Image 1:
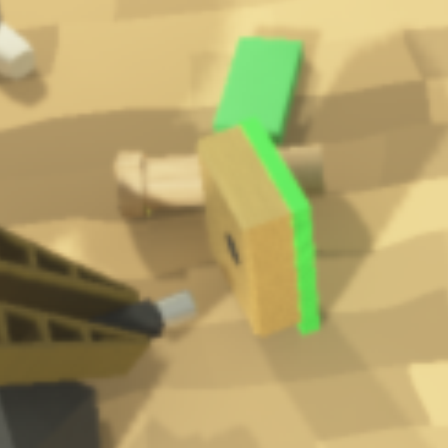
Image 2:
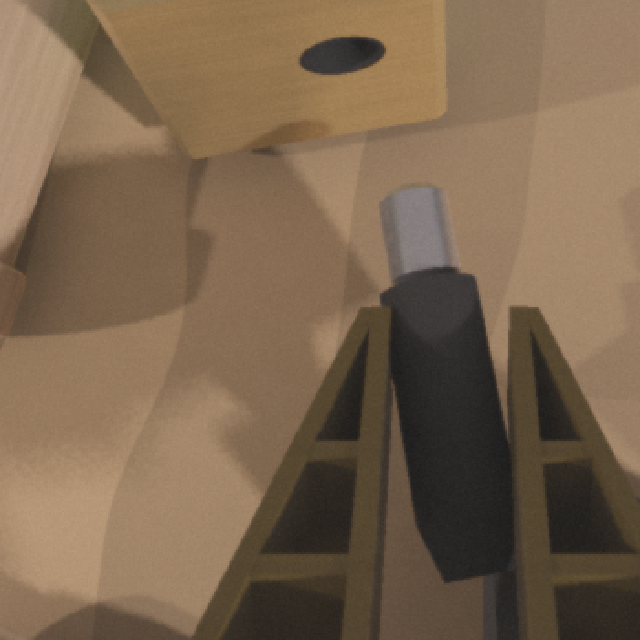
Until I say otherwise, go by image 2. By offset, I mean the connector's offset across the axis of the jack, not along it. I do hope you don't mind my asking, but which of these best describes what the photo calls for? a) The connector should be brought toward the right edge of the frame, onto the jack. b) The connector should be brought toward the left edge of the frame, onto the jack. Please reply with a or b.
b
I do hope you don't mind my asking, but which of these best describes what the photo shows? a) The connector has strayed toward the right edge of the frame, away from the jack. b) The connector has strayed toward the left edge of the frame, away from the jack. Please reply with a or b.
a
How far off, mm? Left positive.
-6.4 mm
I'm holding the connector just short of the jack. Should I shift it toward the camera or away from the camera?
I should shift it toward the camera.
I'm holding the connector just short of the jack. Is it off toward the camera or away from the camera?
It's off away from the camera.
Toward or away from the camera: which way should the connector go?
Toward the camera
